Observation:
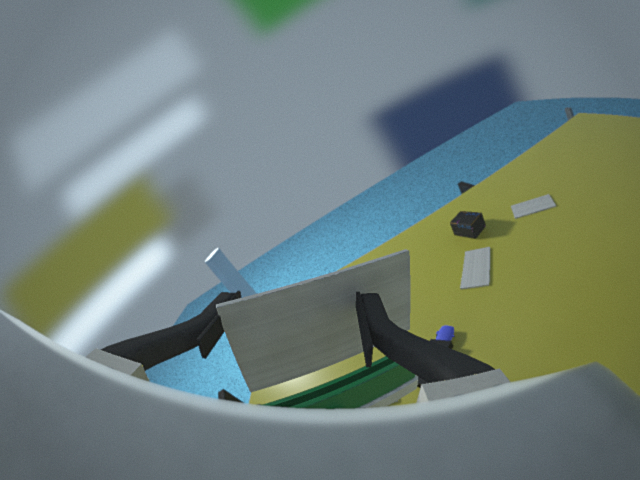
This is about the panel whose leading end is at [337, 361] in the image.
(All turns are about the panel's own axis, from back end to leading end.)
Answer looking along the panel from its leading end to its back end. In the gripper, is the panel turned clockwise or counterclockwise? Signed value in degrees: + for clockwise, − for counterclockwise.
25.1
